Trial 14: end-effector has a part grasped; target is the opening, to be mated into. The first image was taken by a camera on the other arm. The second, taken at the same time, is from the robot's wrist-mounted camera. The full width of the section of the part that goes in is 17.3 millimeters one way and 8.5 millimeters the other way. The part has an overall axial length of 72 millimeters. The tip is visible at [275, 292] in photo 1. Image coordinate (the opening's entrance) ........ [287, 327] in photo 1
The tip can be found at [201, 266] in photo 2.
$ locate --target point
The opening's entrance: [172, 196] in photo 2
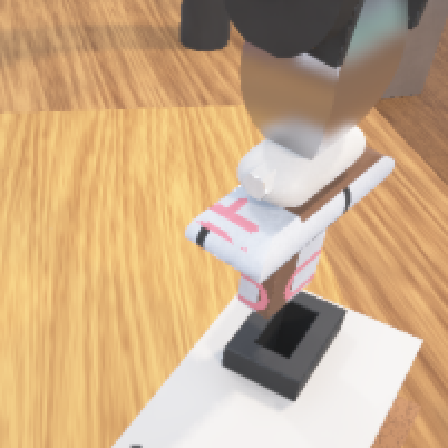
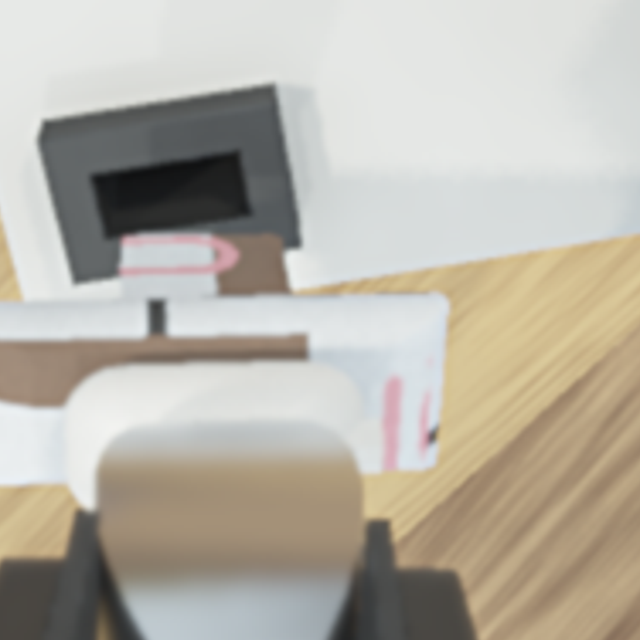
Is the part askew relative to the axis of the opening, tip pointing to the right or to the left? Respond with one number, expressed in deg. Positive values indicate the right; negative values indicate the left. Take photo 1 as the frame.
+1

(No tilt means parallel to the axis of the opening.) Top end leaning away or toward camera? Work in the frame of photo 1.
toward

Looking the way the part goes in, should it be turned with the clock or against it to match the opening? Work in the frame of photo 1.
Against it

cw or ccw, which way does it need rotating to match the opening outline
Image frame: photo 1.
ccw

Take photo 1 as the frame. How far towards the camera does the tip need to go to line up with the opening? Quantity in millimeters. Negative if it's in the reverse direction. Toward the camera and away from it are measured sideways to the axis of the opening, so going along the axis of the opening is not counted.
-1.9

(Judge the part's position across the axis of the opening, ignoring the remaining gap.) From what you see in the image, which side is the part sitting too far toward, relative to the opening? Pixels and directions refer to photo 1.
The left

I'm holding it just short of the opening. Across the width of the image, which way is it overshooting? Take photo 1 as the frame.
To the left.
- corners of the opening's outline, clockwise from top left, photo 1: [286, 298], [318, 313], [288, 358], [254, 342]
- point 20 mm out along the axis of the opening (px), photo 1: [303, 265]
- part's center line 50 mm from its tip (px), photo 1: [314, 96]
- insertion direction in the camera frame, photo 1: [0.00, 0.69, 0.72]
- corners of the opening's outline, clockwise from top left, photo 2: [90, 175], [239, 151], [252, 218], [106, 241]
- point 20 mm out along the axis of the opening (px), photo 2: [163, 270]
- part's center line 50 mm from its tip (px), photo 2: [223, 522]
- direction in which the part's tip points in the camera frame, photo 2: [-0.14, -0.39, 0.91]
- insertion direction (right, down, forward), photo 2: [-0.08, -0.41, 0.91]
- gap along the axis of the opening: 12.2 mm
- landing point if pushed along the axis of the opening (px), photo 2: [204, 222]
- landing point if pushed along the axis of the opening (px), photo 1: [267, 328]

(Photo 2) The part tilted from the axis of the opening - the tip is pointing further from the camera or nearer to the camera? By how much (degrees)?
further, 1 degree

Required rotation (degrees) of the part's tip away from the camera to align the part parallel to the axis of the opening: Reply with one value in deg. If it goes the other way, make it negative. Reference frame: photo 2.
-1
